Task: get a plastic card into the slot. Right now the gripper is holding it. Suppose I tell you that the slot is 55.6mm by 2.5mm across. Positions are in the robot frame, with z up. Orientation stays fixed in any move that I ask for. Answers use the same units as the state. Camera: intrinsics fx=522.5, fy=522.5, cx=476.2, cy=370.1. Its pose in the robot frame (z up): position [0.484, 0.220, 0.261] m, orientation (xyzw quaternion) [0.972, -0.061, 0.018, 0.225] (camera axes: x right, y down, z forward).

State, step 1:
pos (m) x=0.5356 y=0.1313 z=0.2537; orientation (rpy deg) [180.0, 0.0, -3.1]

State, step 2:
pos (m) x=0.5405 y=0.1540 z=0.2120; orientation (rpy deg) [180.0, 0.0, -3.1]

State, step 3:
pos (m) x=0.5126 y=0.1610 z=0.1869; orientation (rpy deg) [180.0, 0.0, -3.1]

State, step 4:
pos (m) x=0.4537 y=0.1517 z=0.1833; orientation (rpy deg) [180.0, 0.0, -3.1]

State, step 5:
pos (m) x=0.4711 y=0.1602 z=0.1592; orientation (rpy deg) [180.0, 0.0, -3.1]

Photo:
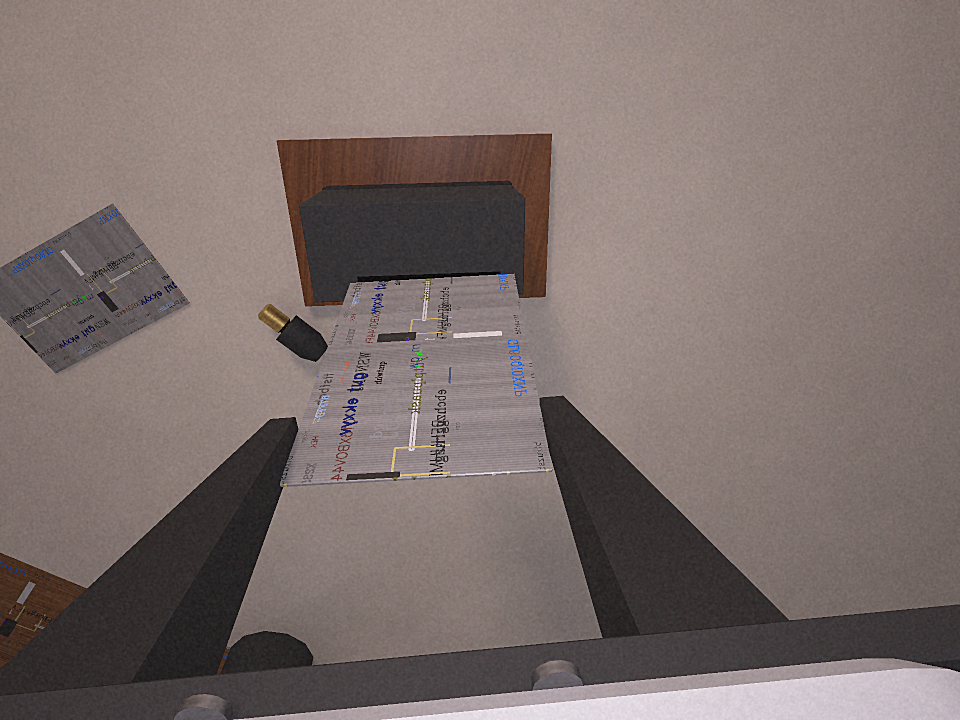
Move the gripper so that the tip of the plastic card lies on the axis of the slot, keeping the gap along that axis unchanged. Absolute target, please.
x=0.4683 y=0.1525 z=0.1592

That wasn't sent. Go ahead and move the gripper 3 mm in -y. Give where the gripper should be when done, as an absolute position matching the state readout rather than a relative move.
x=0.4711 y=0.1572 z=0.1592

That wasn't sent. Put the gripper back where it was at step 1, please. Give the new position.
x=0.5356 y=0.1313 z=0.2537
